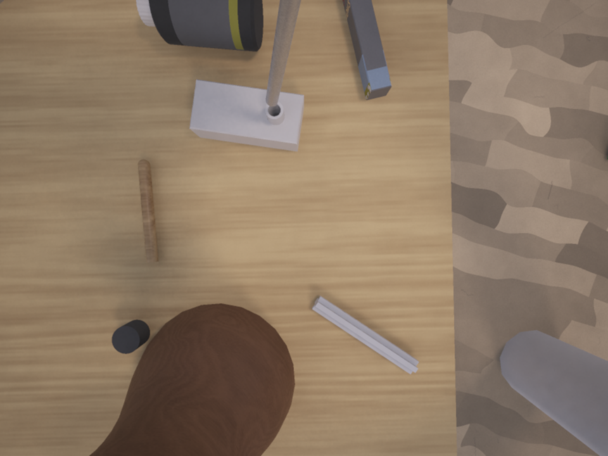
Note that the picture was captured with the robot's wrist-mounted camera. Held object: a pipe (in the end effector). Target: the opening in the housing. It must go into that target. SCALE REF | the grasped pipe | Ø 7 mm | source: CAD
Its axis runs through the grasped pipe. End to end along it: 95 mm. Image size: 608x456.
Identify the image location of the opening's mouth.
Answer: (274, 109)

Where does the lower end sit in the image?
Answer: (271, 100)

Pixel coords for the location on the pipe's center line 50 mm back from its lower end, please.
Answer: (283, 35)

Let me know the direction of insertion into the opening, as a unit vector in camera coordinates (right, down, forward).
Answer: [0.00, -0.01, 1.00]

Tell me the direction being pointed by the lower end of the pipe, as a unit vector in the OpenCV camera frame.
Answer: [-0.21, 0.07, 0.98]

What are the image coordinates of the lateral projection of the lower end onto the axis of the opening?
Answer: (271, 98)

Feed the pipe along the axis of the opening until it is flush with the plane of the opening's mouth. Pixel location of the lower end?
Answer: (274, 111)

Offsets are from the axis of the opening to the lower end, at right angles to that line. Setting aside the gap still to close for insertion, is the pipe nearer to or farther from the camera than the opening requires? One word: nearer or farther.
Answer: nearer

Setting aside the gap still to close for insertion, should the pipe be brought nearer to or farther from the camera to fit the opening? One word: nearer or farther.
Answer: farther

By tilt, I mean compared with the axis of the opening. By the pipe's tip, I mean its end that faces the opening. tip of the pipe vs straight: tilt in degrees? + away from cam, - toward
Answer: -2°

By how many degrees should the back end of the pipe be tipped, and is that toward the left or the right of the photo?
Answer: 13°, toward the left.

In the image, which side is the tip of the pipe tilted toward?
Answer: Left
